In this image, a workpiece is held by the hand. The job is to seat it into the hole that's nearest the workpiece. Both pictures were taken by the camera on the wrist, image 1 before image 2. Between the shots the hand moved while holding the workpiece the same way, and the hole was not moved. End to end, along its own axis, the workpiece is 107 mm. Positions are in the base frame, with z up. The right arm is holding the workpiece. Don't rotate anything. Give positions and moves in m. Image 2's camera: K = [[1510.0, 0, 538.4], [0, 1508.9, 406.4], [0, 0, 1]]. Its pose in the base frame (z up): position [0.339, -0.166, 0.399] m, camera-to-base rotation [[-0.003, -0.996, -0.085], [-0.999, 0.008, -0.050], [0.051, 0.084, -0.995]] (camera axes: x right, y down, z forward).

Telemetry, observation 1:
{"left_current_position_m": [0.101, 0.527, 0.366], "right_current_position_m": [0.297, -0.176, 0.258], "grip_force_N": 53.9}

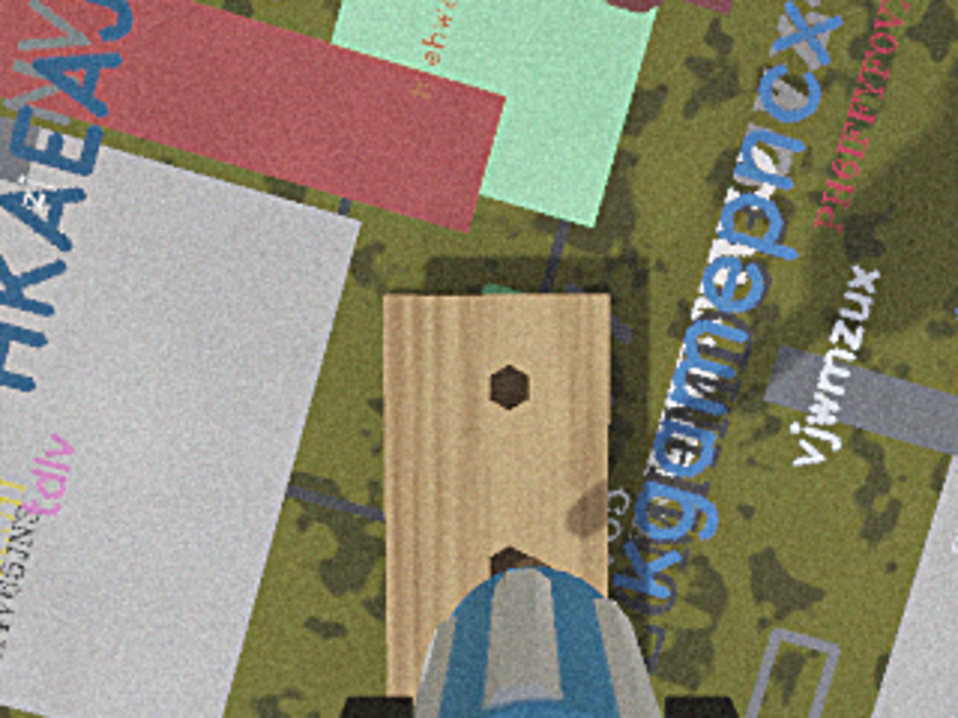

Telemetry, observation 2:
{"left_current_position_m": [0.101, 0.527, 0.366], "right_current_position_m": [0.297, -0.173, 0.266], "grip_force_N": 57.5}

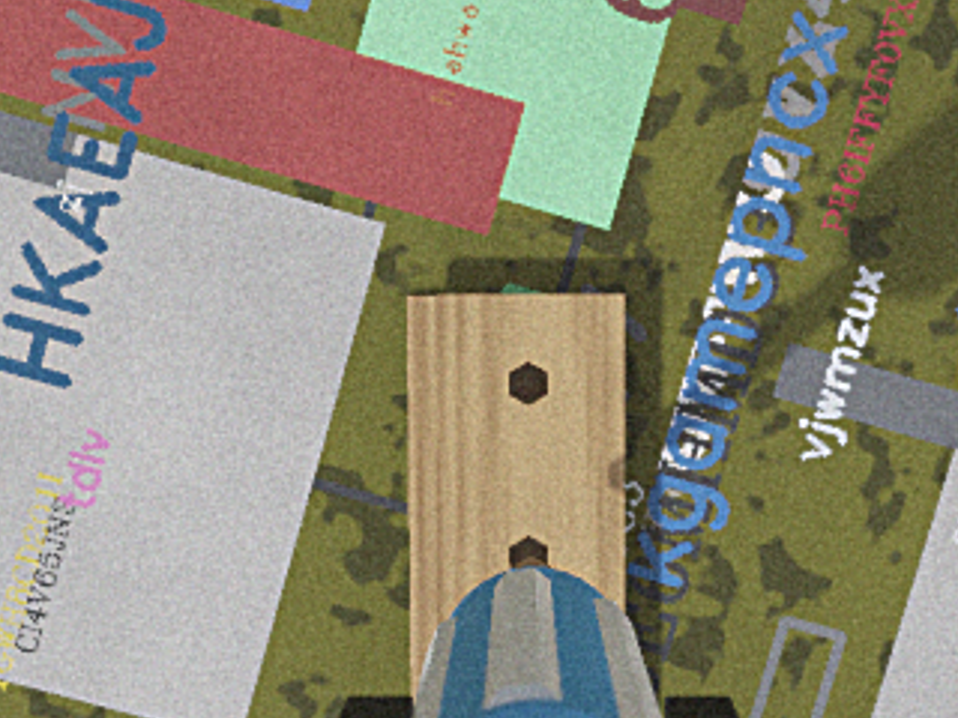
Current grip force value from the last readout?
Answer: 57.5 N

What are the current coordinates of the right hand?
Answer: [0.297, -0.173, 0.266]

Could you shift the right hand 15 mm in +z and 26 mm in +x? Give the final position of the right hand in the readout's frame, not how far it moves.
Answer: [0.323, -0.173, 0.281]
